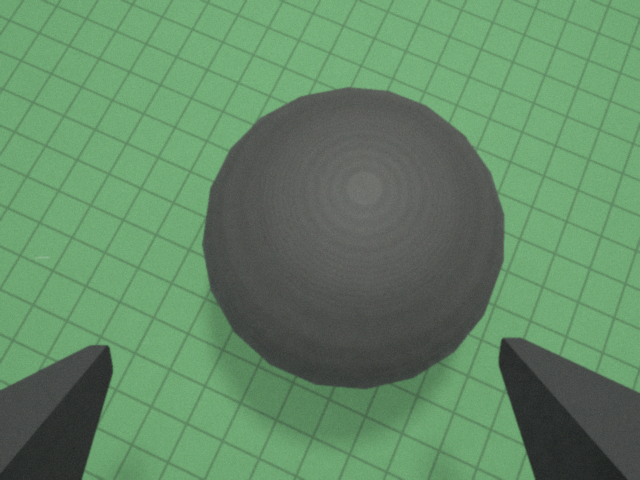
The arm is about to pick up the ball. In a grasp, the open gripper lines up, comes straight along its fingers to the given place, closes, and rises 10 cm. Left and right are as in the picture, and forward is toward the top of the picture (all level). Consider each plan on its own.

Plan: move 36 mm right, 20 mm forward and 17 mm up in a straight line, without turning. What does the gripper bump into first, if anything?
Nothing

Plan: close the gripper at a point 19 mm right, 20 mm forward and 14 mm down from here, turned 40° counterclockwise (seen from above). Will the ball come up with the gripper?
No

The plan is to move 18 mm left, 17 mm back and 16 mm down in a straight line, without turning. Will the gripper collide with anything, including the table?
No.
